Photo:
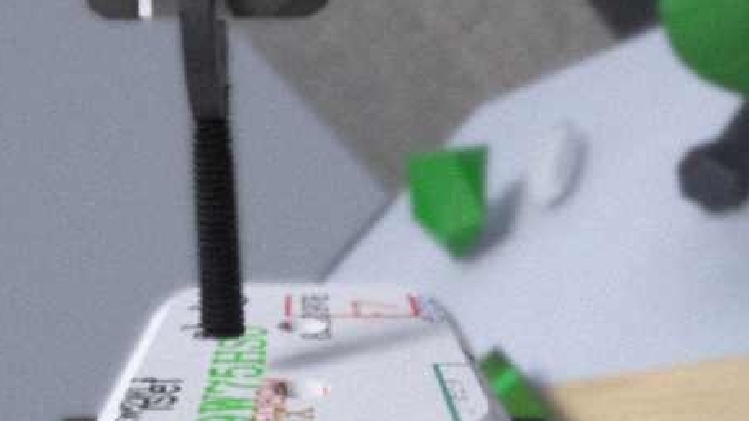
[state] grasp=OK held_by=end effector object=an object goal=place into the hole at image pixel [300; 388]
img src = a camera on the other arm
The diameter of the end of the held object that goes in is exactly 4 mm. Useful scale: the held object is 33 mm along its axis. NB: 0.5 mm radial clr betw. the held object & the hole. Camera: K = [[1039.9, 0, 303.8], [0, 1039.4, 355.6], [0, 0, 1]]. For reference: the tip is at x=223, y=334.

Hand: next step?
Shift the object 6.4 mm right and 2.7 mm closer to the camera. Then guide it straight in.
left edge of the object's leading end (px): x=199, y=335
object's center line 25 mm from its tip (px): x=205, y=21
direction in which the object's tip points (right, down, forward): [0.03, 0.96, 0.27]
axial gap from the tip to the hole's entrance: 4.0 mm
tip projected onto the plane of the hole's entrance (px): x=224, y=379
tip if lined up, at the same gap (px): x=300, y=342
